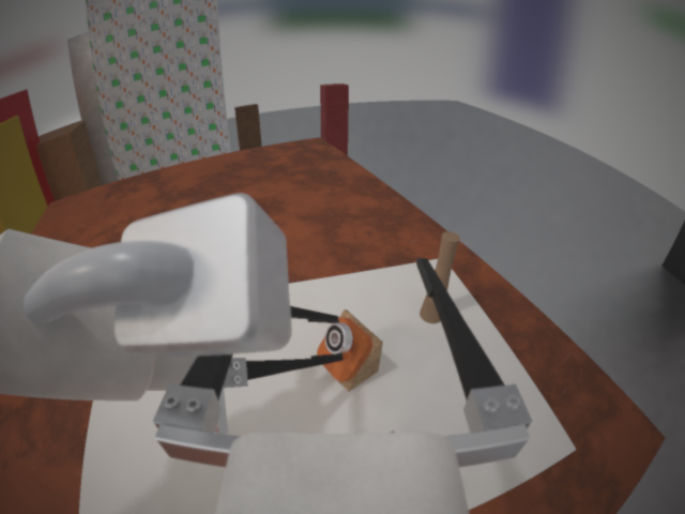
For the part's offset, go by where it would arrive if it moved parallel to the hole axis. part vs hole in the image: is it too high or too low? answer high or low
high
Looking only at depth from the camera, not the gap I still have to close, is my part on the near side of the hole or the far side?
It's on the near side.
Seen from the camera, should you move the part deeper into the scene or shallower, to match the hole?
Deeper
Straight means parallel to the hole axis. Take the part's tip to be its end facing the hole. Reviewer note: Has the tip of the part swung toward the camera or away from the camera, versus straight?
The tip has swung 9° toward the camera.
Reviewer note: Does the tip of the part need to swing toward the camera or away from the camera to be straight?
The tip needs to swing 9° away from the camera.
